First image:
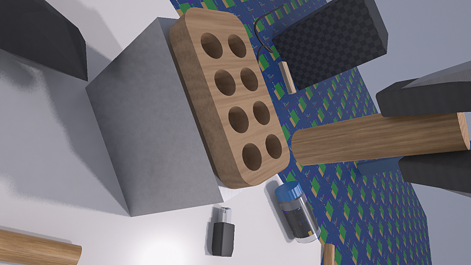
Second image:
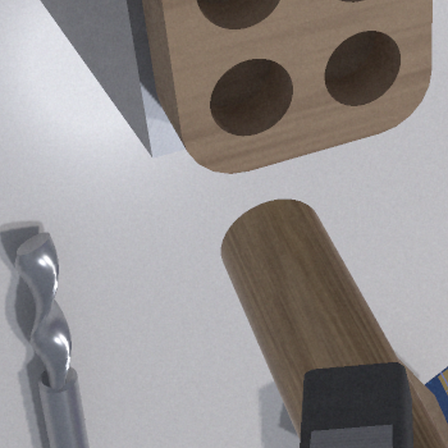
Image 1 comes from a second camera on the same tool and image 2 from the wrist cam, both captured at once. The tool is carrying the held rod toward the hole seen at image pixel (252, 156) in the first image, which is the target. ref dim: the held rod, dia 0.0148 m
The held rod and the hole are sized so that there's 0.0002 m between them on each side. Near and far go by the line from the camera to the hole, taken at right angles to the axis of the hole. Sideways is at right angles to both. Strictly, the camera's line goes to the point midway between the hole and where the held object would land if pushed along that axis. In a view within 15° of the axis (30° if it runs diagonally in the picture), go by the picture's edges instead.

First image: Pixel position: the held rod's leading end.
[302, 147]
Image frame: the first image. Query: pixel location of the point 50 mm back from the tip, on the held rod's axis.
[454, 124]
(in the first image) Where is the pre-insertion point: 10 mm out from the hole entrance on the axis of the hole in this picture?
[266, 153]
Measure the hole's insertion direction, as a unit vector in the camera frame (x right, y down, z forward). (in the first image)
[-0.68, 0.26, 0.69]
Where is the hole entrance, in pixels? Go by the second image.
[252, 97]
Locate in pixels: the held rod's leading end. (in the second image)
[271, 240]
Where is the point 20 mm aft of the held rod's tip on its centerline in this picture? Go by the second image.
[321, 341]
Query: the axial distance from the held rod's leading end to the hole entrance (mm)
37.0 mm
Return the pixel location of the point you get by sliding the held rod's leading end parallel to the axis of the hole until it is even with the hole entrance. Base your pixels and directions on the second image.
[193, 115]
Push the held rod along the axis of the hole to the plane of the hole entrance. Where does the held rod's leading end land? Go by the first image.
[240, 163]
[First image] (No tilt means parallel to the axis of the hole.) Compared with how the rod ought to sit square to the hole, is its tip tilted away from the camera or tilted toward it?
Away from the camera
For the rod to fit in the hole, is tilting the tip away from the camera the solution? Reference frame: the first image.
No
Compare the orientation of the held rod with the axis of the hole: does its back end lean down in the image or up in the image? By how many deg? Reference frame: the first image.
Down, 5°
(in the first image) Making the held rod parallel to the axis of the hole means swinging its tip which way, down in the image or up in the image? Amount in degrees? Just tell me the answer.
Down, 5°
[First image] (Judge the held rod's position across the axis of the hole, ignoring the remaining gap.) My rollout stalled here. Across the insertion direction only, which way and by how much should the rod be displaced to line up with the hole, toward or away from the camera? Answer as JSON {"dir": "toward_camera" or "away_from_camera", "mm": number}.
{"dir": "away_from_camera", "mm": 10.4}
